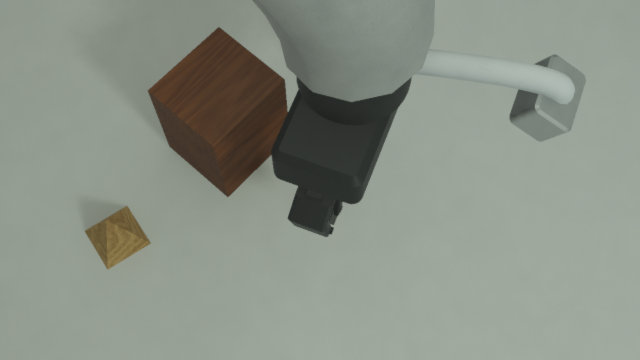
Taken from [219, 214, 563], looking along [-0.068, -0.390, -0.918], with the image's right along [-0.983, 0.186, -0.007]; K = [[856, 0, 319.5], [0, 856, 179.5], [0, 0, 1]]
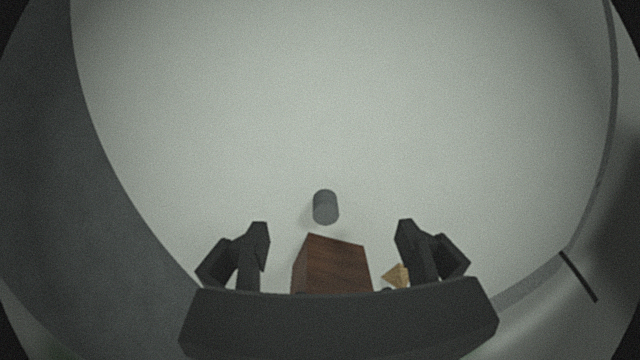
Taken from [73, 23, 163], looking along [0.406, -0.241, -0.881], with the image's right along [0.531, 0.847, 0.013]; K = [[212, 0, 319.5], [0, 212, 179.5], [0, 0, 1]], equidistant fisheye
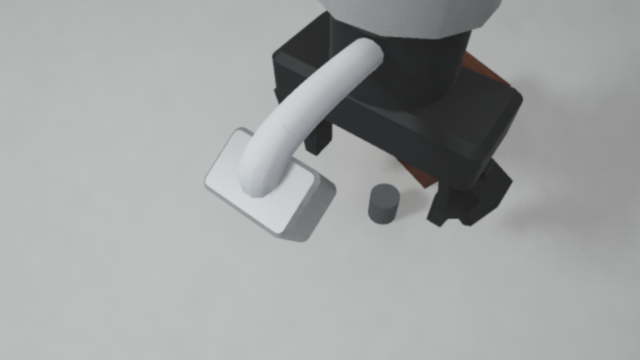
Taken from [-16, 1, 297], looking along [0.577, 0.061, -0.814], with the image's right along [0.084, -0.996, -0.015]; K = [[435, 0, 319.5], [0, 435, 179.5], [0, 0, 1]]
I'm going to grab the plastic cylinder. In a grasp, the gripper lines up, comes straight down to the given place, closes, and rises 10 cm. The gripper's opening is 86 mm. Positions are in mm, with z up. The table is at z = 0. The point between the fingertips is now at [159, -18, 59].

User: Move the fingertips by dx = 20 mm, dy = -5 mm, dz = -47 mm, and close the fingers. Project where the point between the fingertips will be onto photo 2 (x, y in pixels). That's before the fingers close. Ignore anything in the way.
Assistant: [336, 213]

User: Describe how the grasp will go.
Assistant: It's held firmly, and lifts cleanly.
